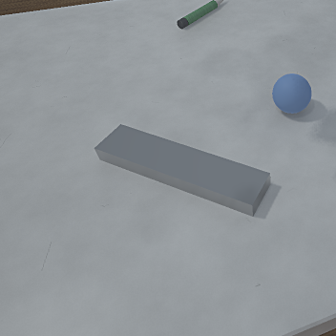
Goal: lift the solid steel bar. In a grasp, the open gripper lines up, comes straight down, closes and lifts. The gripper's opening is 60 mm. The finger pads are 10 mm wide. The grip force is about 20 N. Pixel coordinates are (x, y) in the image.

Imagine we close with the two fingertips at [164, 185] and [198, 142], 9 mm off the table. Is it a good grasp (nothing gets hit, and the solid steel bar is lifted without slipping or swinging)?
Yes.
